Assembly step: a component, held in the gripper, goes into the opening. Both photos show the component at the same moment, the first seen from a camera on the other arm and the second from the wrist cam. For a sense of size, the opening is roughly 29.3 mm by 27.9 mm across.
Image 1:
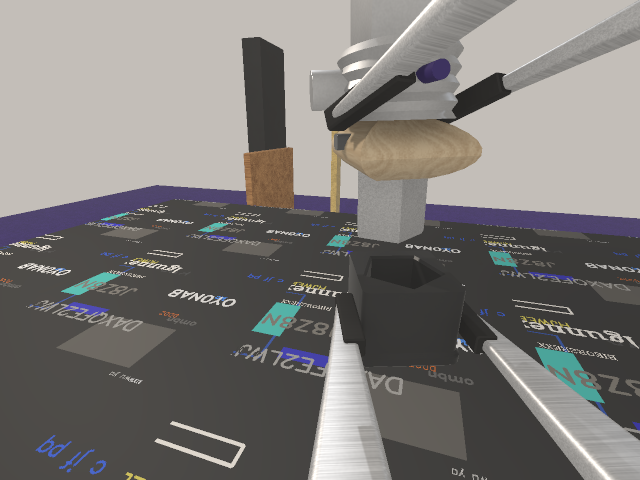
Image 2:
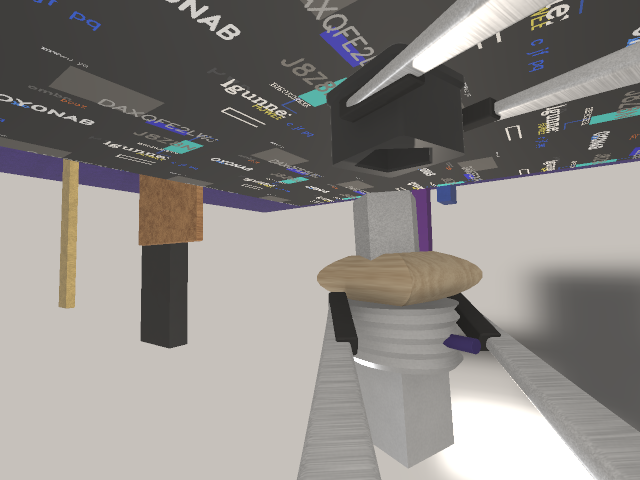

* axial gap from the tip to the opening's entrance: 11.9 mm
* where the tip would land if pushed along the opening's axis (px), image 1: (385, 258)
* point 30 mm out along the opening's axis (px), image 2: (399, 237)
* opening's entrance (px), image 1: (400, 268)
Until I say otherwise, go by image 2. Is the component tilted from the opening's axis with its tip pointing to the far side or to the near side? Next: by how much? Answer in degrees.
near side, 1.5°
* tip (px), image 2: (384, 196)
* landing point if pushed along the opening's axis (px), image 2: (383, 168)
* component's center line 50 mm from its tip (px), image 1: (393, 99)
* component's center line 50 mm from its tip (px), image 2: (393, 316)
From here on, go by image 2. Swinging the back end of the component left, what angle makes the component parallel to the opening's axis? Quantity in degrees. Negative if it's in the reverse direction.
1.4
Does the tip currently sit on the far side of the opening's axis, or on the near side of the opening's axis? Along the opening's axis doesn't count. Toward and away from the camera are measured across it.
far side
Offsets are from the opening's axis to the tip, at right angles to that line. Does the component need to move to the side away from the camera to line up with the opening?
No
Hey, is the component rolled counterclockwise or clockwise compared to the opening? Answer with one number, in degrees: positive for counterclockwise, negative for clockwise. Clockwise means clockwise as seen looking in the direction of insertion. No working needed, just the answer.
3.9
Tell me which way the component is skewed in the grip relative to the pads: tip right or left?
left
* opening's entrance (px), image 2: (395, 160)
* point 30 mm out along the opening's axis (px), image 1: (408, 193)
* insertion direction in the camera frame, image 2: [-0.03, -1.00, 0.07]
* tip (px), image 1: (387, 232)
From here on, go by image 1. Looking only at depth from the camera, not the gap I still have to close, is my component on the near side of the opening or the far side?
It's on the far side.
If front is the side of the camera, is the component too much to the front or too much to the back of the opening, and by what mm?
Too much to the back, 8.7 mm.
